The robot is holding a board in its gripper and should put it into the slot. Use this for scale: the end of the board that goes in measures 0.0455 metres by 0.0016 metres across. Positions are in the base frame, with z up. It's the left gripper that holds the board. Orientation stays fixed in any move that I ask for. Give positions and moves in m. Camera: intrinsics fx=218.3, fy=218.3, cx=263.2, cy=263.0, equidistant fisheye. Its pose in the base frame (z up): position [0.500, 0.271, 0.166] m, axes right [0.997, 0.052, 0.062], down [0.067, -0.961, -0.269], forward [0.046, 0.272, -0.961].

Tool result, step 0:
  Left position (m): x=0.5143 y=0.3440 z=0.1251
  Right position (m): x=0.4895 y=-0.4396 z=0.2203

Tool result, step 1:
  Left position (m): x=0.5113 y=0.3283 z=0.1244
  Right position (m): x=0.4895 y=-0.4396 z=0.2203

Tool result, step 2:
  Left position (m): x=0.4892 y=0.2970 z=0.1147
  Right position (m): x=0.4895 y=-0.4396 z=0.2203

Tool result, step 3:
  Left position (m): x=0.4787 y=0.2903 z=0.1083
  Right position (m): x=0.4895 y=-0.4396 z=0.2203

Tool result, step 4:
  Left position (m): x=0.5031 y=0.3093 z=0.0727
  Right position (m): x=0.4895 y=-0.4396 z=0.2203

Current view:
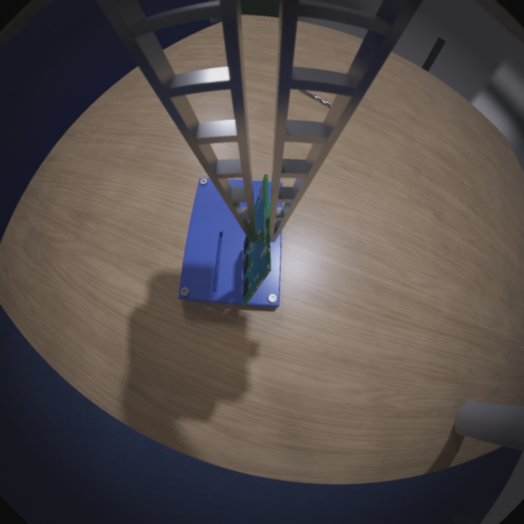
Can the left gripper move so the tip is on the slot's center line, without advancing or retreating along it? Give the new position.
x=0.4824 y=0.3199 z=0.0727
